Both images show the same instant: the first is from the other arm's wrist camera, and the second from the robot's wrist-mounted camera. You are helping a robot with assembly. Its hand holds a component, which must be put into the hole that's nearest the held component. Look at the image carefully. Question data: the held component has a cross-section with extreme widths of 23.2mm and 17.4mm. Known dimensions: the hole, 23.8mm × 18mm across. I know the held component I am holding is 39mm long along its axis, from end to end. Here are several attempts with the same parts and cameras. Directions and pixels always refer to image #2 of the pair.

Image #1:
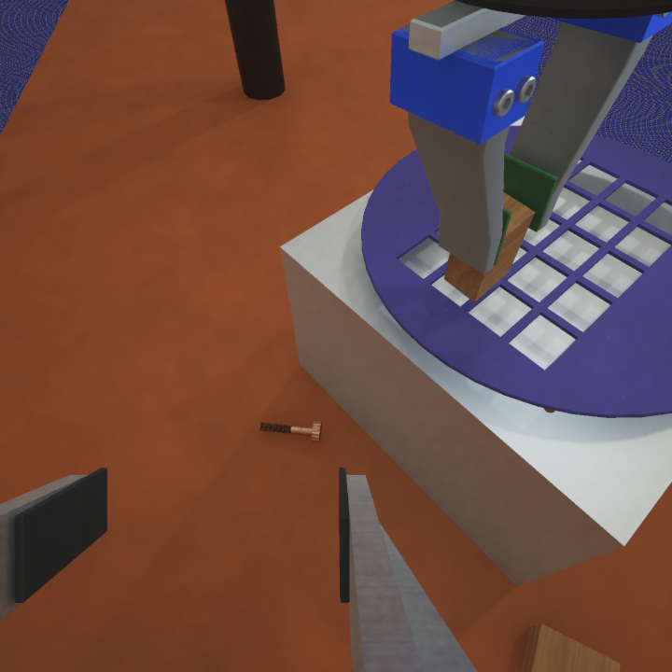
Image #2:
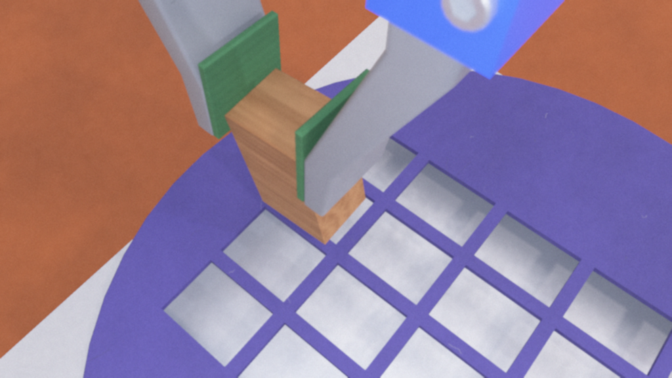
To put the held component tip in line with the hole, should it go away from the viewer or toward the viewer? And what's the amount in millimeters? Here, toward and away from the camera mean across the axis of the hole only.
5 mm away

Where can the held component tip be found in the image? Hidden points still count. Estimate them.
[313, 200]

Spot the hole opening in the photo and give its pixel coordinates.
[324, 199]

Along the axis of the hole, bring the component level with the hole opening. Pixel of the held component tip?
[314, 213]

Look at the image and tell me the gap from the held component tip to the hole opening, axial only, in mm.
8

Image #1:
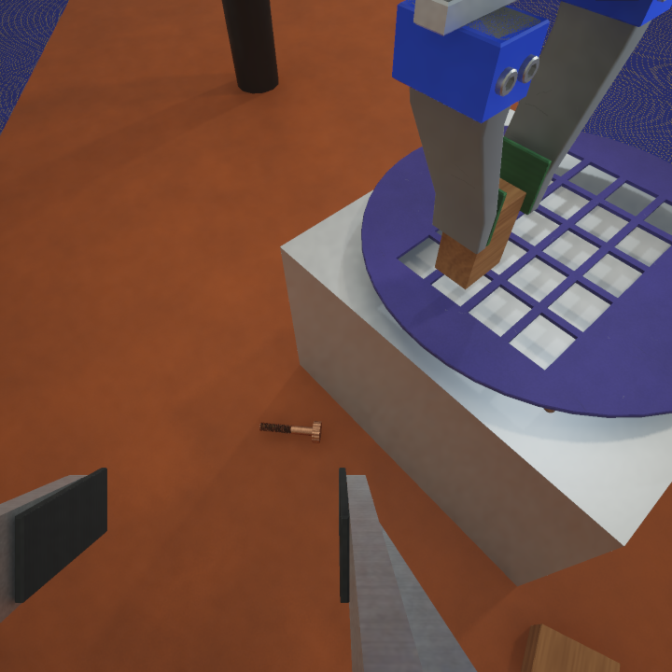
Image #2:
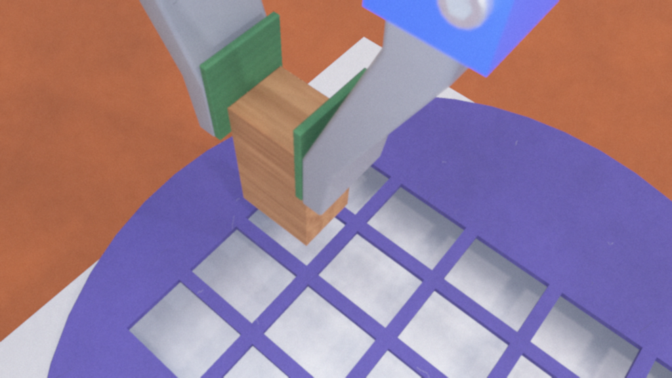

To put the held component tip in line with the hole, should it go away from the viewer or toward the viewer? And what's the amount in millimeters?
0 mm

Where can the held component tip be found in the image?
[295, 201]

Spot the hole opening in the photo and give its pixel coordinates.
[296, 220]

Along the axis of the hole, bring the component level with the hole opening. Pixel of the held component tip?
[296, 220]

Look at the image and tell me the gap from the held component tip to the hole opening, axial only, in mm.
10
